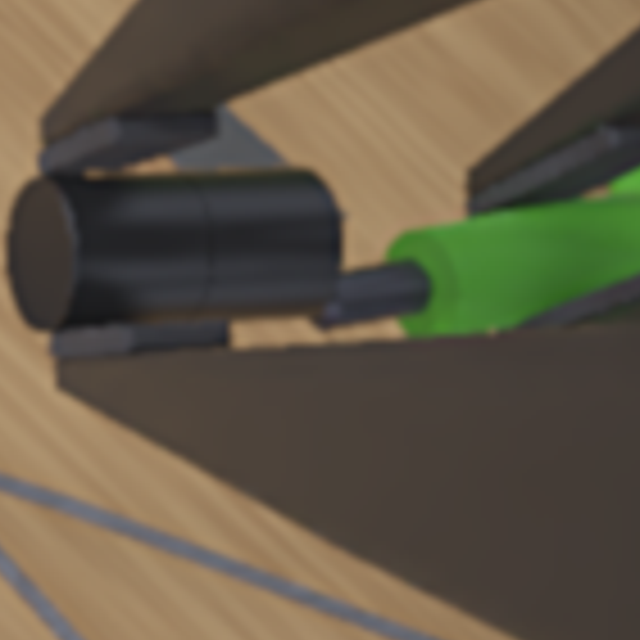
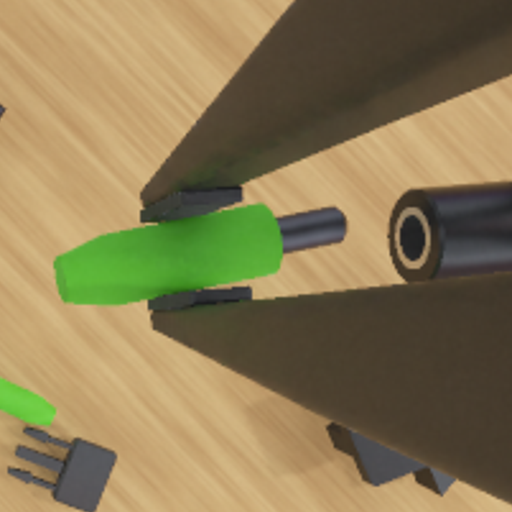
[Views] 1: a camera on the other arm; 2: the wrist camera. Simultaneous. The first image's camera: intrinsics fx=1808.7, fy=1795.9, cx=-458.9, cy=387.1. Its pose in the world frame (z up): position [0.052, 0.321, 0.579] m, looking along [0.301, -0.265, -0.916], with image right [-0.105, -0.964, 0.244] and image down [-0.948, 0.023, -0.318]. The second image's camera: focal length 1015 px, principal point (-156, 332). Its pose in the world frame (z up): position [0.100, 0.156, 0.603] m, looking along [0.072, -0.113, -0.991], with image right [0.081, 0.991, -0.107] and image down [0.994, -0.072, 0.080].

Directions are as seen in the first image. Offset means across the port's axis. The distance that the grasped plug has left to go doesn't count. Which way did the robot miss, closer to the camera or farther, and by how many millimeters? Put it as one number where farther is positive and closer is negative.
+7.1 mm
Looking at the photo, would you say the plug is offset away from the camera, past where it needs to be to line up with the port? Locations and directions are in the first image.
Yes
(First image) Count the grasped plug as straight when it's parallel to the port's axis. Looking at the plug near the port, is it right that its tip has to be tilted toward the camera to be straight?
No
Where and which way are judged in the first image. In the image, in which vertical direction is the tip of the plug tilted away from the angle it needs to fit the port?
Down
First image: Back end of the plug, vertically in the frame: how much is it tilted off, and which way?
6.5°, up
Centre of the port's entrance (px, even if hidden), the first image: (301, 242)
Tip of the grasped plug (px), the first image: (312, 304)
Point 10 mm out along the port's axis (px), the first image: (407, 237)
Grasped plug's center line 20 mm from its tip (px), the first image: (504, 269)
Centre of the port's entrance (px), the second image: (412, 238)
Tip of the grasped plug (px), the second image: (340, 223)
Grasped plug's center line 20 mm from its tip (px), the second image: (204, 251)
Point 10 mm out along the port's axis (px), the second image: (338, 244)
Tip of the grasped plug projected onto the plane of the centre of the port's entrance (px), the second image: (378, 220)
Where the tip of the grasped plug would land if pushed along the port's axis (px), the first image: (257, 307)
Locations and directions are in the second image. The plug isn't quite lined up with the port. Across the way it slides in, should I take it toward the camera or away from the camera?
toward
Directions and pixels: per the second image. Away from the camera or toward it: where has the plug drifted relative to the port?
Away from it
